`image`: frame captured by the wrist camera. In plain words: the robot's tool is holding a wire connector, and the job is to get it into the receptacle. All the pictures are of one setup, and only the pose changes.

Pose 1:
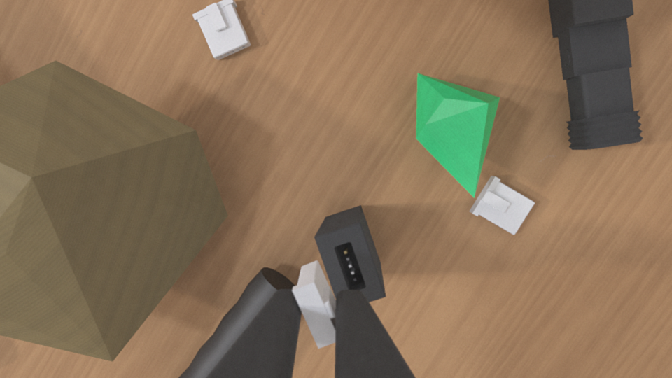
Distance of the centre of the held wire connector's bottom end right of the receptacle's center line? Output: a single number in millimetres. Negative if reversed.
-7.3
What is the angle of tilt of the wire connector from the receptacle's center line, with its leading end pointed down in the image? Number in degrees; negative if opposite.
-6
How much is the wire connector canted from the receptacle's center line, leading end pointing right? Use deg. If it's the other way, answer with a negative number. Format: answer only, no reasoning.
-3

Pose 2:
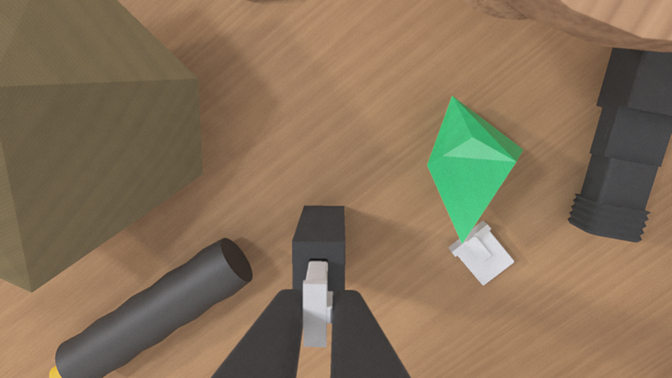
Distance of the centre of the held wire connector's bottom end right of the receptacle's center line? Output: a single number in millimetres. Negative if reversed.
0.0
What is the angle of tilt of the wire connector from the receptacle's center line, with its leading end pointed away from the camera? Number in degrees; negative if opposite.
0
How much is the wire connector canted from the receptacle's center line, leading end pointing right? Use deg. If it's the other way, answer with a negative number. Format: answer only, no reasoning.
0

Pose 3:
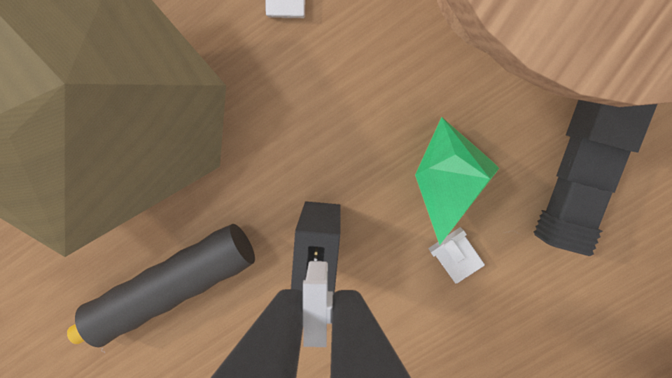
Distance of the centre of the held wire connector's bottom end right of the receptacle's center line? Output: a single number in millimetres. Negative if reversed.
1.6
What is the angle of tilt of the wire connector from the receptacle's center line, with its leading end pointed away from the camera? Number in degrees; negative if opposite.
0
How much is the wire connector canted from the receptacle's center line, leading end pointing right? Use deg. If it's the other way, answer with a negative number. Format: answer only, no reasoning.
0

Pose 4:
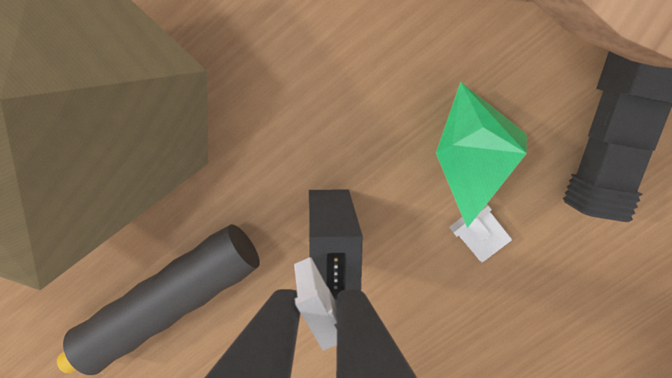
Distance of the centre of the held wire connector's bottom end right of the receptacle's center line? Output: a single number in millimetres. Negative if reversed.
-5.9
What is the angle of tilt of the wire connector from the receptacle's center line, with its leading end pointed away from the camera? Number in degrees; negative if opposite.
-8
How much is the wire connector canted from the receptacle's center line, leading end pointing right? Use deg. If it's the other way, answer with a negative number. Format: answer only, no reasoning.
-4

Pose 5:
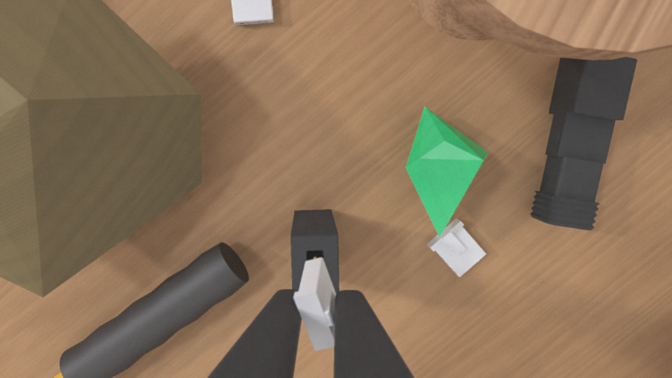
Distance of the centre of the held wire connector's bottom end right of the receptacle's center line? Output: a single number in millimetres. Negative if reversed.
1.6
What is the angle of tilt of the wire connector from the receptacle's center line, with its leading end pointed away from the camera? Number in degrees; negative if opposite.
-14
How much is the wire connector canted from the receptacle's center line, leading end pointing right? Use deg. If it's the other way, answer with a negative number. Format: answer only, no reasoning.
8

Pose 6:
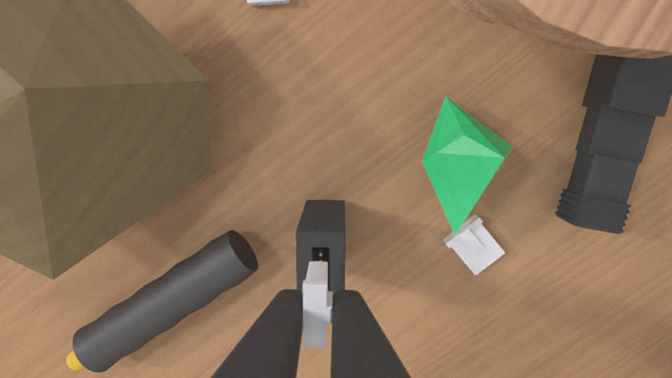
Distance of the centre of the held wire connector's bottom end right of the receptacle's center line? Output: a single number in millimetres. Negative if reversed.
-0.1
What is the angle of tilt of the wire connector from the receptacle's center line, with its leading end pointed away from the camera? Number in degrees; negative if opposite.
0
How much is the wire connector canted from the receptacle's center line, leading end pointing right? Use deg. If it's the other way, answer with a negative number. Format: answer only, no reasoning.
0

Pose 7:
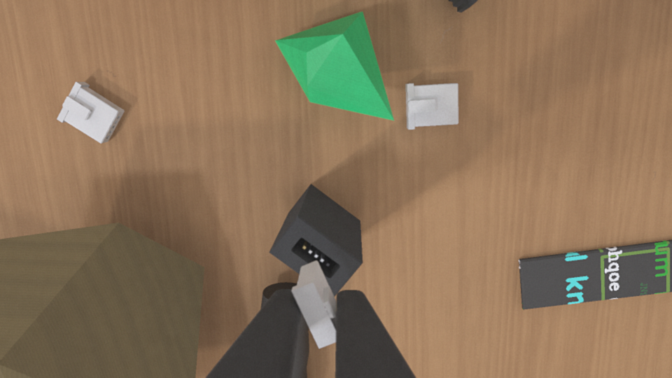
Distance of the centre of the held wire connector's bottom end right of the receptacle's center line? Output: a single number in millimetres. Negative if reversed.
2.2
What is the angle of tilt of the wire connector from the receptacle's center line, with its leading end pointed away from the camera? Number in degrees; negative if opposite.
2
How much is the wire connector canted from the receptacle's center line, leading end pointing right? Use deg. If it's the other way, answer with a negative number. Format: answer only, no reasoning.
-1
